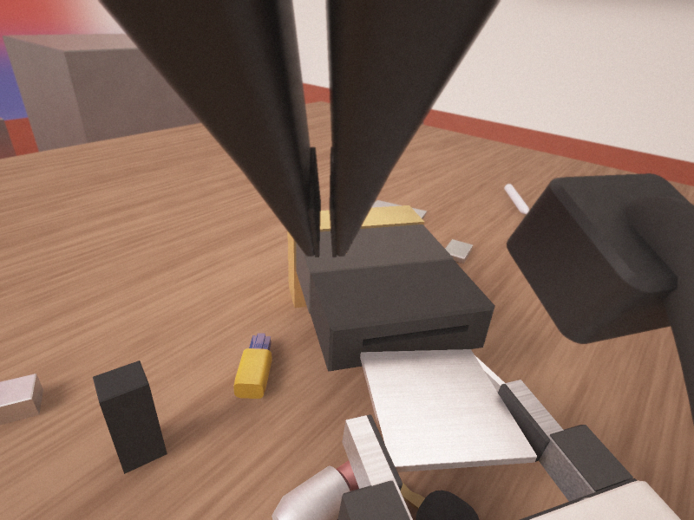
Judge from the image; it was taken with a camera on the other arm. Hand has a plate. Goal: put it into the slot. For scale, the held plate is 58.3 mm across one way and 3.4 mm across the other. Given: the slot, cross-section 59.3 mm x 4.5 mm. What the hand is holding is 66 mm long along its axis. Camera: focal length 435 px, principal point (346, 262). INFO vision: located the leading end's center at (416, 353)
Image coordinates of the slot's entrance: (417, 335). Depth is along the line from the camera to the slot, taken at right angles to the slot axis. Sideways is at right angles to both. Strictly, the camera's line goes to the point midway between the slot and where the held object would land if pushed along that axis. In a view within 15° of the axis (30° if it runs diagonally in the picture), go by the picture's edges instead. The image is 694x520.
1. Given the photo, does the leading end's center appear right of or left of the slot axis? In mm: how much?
5.0 mm left
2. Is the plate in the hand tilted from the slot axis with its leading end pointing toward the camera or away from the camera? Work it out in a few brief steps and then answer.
If it were straight, the plate would be seen about 50° from end-on
It's seen about 42° from end-on
Its back end leans 50 - 42 = 8° toward the camera, so its leading end points away from the camera
=> Away
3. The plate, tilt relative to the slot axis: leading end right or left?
Right
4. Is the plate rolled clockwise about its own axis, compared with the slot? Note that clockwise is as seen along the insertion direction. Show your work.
Across its leading end, its midline runs from (360, 354) to (470, 351)
Matched to the slot, that would run from (360, 356) to (470, 349)
So it's rolled about 2° clockwise
=> Yes
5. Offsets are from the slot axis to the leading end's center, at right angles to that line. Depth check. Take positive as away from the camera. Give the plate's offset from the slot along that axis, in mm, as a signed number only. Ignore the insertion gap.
+3.1
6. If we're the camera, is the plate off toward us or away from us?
away from us
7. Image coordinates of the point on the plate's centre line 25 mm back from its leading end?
(431, 387)
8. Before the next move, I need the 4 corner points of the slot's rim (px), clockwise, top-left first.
(363, 339), (469, 324), (467, 331), (362, 346)
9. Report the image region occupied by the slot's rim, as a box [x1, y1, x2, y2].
[362, 324, 469, 346]
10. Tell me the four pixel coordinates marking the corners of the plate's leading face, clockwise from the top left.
(360, 351), (470, 349), (469, 354), (360, 357)
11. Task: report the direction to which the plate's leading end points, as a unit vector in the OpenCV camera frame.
[-0.14, -0.45, 0.88]
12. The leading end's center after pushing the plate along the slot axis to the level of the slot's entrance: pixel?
(410, 343)
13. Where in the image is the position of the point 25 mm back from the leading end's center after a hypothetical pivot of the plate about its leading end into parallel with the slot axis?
(437, 389)
